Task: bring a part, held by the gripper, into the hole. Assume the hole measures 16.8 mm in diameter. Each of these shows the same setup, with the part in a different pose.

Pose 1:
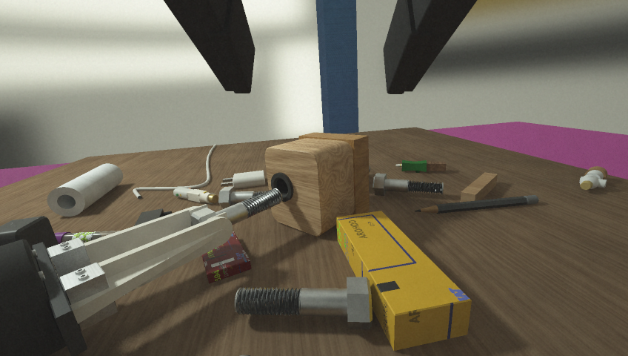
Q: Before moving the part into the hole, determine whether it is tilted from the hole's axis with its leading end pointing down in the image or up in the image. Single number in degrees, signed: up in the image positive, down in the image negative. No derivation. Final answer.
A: 1
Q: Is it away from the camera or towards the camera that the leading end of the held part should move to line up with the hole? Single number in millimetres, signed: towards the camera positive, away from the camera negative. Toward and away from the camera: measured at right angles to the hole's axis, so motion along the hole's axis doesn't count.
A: 2.9
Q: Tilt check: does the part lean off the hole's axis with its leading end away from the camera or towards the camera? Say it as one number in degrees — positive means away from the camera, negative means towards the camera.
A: -3

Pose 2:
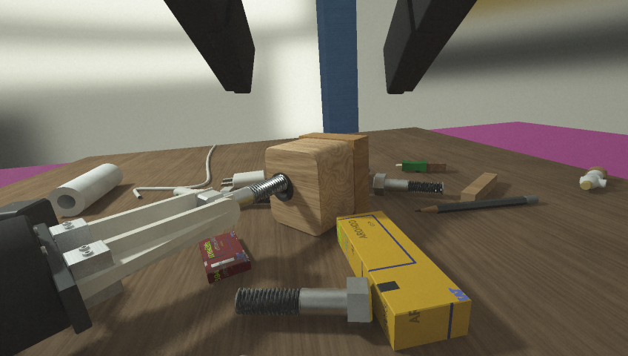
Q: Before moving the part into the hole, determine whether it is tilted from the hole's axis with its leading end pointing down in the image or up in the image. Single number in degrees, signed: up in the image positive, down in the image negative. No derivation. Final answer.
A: 0
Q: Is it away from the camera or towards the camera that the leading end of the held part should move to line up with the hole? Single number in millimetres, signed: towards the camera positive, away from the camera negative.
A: -6.6
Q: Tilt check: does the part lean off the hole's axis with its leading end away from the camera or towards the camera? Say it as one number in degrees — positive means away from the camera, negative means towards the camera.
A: 0

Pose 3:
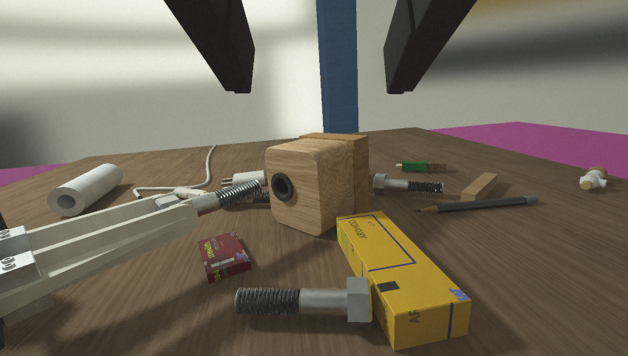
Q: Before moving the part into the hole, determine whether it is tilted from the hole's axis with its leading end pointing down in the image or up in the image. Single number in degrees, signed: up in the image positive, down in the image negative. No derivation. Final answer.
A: -3
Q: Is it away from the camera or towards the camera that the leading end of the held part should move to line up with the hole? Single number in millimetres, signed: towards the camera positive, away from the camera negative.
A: -4.2
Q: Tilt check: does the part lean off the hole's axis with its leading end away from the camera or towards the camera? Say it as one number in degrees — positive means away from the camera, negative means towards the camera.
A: -7
